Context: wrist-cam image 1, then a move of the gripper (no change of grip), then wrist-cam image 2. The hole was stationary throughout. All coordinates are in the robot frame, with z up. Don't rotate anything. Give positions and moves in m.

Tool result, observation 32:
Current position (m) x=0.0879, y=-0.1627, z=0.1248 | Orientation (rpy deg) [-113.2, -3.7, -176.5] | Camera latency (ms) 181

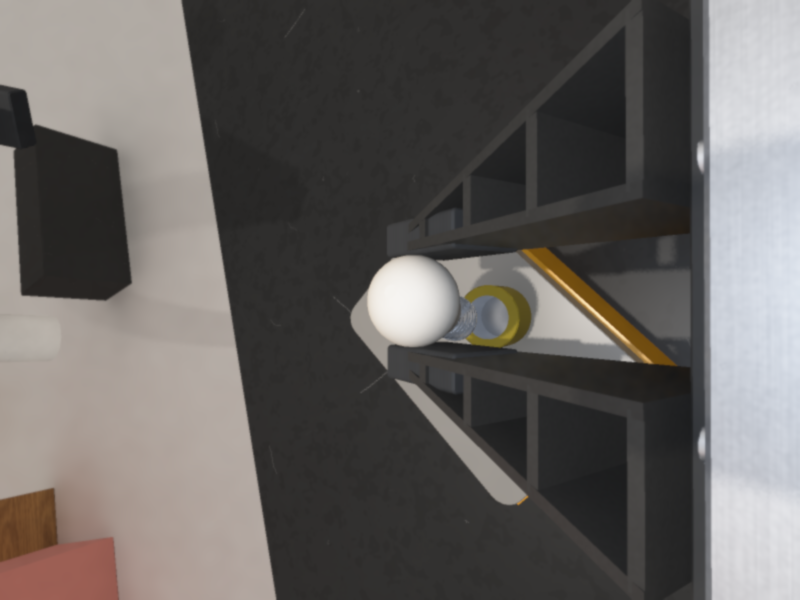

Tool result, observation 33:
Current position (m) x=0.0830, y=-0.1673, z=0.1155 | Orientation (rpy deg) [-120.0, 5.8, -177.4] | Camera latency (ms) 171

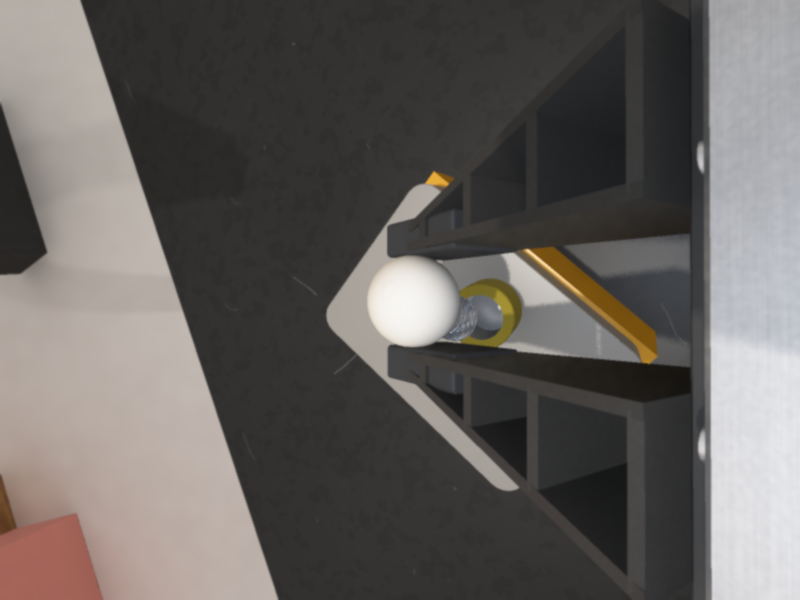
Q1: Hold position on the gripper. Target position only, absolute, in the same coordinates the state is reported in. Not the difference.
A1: x=0.0830, y=-0.1673, z=0.1155
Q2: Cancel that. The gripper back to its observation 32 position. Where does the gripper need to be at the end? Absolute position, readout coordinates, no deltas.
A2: x=0.0879, y=-0.1627, z=0.1248
